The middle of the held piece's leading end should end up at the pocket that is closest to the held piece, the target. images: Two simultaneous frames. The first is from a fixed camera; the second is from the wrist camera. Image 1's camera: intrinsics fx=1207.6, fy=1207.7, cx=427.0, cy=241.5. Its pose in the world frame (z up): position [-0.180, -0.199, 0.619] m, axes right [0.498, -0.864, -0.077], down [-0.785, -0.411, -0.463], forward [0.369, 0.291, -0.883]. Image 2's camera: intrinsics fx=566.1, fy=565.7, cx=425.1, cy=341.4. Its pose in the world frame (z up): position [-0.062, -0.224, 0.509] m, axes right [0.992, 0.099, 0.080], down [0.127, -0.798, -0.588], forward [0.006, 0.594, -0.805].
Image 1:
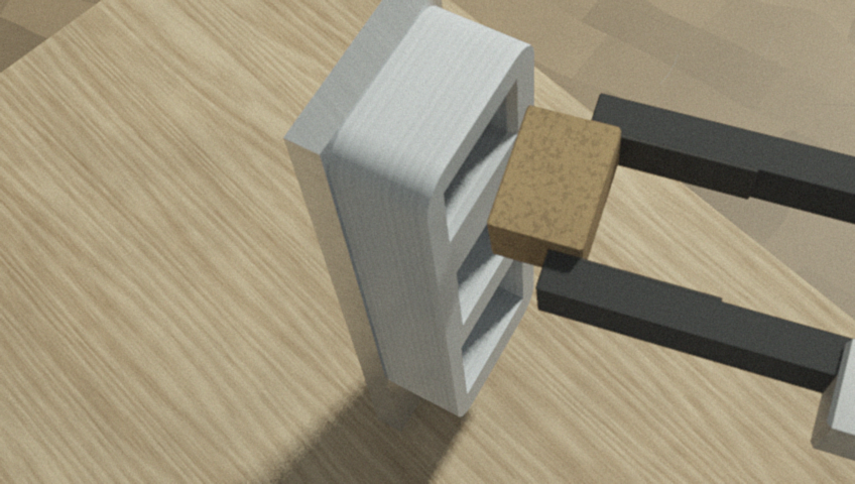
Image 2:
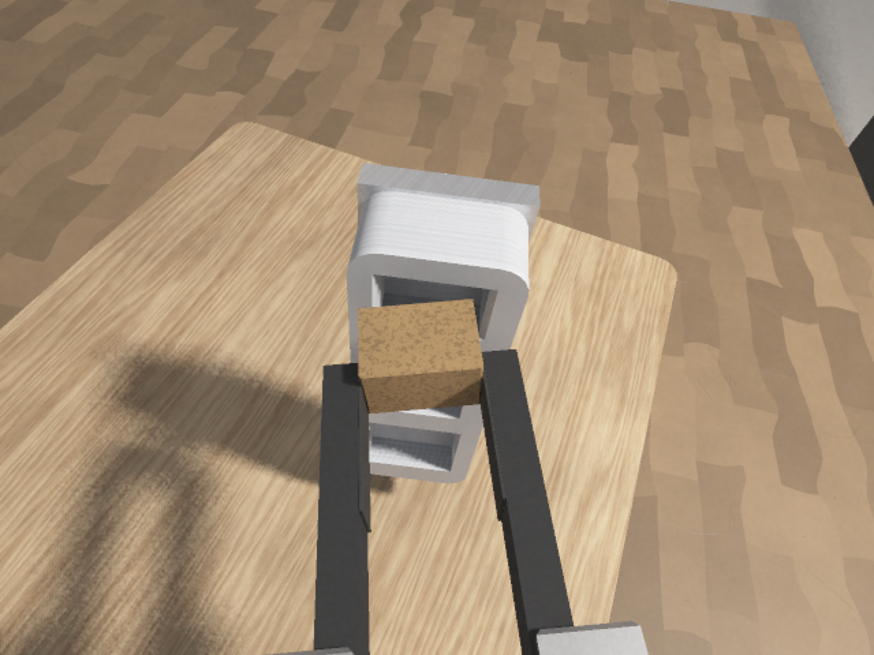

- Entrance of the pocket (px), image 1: (483, 161)
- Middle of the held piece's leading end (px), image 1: (509, 179)
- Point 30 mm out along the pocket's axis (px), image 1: (605, 216)
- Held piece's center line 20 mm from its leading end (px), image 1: (598, 204)
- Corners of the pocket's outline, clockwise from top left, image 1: (513, 88), (514, 134), (453, 232), (448, 191)
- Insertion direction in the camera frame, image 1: [-0.86, -0.41, 0.29]
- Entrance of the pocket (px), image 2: (431, 309)
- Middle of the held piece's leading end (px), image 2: (417, 324)
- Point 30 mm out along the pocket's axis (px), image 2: (420, 403)
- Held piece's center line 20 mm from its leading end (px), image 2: (422, 389)
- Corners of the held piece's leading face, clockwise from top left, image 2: (360, 308), (470, 299), (468, 338), (368, 346)
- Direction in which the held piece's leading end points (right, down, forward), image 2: [-0.08, -0.81, 0.58]
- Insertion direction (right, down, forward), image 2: [0.10, -0.80, 0.59]
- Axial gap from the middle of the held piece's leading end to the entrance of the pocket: 8.4 mm
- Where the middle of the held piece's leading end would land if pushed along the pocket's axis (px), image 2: (420, 299)
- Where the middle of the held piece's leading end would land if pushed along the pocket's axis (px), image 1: (475, 164)
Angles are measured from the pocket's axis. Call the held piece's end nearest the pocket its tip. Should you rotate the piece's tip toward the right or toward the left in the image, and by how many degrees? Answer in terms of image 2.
Toward the right, 10.1°
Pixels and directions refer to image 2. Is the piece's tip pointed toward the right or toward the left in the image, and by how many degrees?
Toward the left, 10.1°
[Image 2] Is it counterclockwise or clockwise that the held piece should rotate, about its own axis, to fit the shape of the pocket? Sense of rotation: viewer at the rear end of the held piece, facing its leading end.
Clockwise
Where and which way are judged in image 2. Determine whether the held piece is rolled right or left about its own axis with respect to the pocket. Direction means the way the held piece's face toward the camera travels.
Left
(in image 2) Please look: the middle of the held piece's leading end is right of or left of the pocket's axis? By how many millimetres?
Left, 3.3 mm
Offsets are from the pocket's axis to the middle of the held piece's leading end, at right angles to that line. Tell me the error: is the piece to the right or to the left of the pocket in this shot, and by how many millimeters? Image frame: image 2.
To the left, 3.3 millimeters
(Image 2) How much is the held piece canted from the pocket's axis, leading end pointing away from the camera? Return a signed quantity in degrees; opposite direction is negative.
-0.3
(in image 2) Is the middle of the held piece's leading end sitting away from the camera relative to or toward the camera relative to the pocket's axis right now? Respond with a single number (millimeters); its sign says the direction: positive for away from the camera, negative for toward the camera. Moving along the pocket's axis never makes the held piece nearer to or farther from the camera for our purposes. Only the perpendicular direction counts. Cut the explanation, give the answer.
-3.4
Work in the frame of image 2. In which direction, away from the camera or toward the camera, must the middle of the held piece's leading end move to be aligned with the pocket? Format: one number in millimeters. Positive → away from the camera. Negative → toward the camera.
+3.4
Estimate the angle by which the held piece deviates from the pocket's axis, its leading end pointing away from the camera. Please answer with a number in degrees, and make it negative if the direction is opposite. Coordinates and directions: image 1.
-4.9
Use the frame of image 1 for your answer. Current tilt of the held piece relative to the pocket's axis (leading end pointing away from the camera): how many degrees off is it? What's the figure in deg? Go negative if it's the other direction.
-4.9
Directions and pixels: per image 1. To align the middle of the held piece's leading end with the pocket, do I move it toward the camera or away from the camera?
Away
